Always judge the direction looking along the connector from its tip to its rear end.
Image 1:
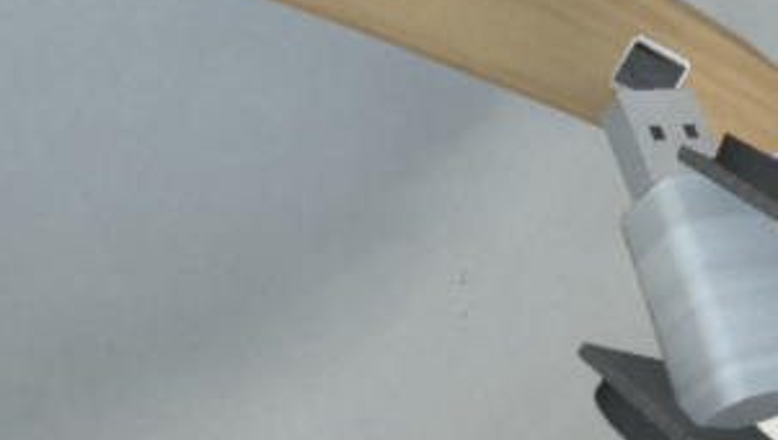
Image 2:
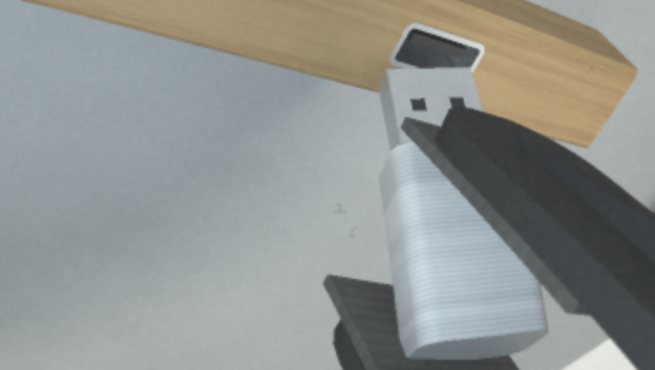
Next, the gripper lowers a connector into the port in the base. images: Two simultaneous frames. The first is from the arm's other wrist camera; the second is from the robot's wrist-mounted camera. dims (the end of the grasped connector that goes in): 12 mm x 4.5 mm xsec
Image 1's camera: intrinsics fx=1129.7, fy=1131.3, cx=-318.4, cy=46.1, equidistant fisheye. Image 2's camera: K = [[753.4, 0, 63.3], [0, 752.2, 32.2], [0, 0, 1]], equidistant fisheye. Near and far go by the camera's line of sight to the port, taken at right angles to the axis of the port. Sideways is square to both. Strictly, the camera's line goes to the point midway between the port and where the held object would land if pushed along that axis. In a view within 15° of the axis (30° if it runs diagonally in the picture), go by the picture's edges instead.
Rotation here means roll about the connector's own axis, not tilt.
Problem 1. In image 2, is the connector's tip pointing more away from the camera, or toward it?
away
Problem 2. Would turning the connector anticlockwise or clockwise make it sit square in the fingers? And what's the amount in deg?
23° anticlockwise
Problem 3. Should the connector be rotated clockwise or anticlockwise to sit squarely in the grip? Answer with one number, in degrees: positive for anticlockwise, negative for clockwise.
+23
